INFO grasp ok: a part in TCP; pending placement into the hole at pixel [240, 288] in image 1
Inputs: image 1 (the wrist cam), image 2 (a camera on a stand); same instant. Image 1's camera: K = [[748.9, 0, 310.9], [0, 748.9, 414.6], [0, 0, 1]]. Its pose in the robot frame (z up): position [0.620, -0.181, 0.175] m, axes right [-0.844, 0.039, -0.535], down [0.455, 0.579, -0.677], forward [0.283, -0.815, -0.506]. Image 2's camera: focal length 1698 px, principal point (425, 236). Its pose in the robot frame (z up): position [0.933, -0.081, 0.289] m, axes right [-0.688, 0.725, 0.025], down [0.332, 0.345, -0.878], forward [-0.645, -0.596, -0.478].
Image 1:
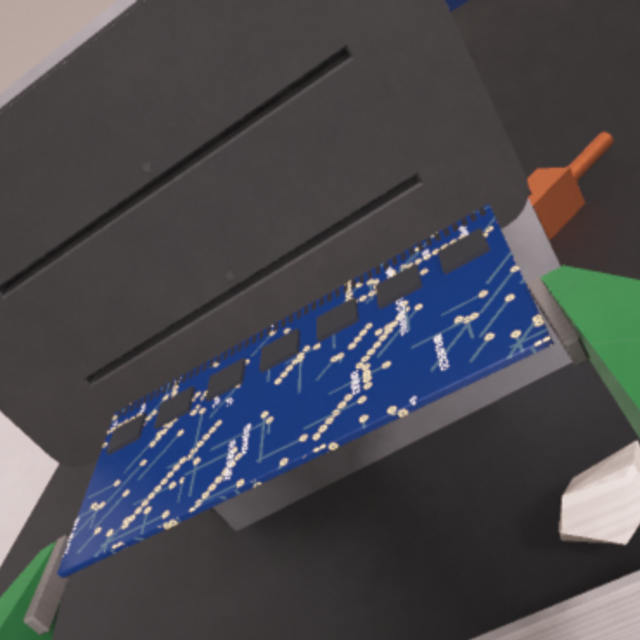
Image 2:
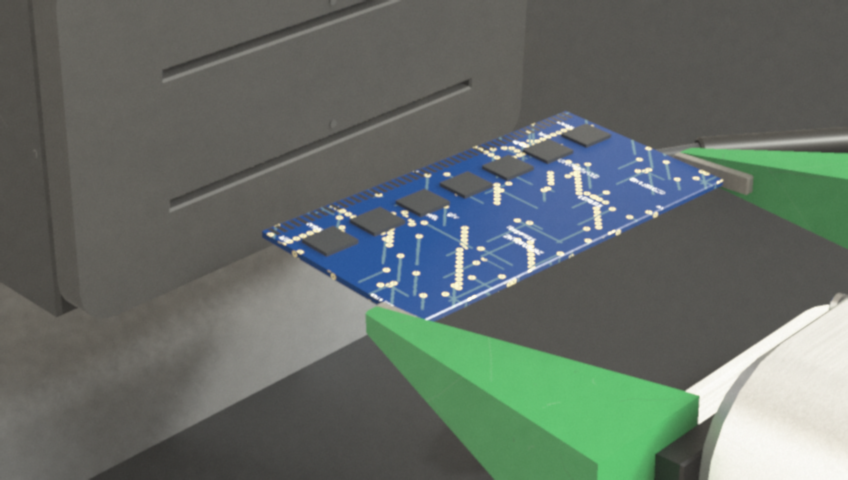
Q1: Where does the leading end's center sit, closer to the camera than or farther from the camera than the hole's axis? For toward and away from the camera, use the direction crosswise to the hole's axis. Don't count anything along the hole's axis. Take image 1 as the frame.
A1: closer

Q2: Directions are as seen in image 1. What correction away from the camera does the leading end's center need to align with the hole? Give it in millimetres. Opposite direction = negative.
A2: 3

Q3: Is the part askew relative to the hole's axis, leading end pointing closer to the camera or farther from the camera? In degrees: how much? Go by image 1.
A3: 2 deg closer

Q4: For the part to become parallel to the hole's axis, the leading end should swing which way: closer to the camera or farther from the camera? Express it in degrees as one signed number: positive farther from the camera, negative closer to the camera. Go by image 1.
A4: 2

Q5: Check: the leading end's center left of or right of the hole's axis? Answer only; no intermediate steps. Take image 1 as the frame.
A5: right

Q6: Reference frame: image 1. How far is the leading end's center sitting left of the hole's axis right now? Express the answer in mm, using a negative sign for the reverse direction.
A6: -11

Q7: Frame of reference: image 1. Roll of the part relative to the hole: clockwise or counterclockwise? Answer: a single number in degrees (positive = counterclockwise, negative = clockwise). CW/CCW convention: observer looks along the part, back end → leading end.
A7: 0

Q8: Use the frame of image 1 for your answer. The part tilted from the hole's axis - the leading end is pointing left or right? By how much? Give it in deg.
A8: 3 deg right

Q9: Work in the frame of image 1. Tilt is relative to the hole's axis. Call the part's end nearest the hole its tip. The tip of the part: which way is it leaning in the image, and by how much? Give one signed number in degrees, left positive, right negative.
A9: -3°
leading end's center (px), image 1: (285, 320)
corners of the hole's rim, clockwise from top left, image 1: (91, 376), (407, 181), (411, 188), (96, 381)
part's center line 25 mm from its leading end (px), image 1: (280, 384)
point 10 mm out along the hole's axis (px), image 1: (238, 307)
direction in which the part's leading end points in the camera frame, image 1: [0.01, -0.61, 0.80]
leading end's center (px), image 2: (424, 169)
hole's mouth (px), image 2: (332, 139)
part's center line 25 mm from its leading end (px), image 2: (497, 206)
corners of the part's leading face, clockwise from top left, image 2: (270, 227), (558, 113), (557, 119), (270, 233)
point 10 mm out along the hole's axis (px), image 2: (361, 152)
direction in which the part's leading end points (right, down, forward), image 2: [-0.68, -0.37, 0.63]
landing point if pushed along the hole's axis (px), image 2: (362, 142)
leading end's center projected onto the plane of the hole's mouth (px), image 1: (284, 280)

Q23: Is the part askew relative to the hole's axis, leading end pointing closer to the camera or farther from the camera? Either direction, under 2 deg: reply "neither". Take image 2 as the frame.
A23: farther

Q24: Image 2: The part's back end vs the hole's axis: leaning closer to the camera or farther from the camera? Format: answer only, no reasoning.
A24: closer

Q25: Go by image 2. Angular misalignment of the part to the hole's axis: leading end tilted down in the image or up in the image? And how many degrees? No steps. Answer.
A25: 2 deg up

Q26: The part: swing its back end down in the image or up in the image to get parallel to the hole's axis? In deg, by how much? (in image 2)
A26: 2 deg up
